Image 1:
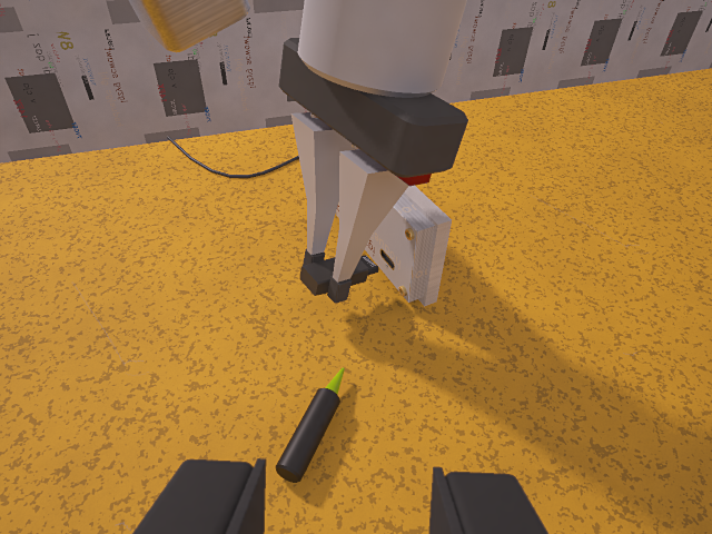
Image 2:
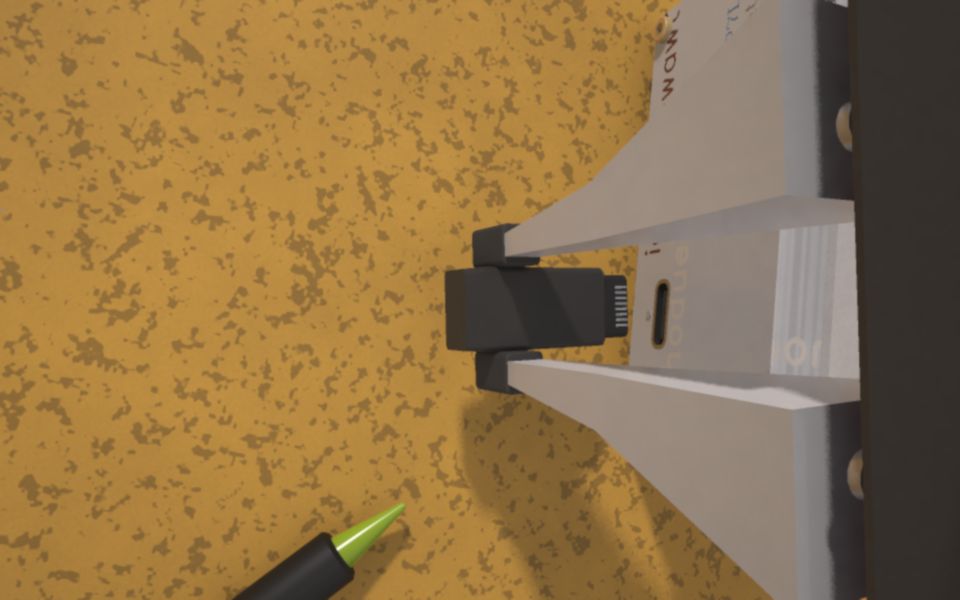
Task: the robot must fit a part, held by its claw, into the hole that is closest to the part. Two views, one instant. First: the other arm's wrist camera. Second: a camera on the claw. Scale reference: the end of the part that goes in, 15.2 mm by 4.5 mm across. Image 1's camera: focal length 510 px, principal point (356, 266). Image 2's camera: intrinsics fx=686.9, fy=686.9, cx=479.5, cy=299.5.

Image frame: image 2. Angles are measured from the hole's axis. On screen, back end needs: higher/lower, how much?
Higher, 6°
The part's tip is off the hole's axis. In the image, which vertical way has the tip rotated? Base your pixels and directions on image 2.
Up
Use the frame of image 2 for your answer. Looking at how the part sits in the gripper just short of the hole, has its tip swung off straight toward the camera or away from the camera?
Its tip has swung 13° away from the camera.
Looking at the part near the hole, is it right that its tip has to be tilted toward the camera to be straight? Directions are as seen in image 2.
Yes
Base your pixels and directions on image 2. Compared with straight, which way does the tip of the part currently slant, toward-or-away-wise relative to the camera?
Away from the camera
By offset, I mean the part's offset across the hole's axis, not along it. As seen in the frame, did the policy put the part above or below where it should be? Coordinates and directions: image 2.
Above
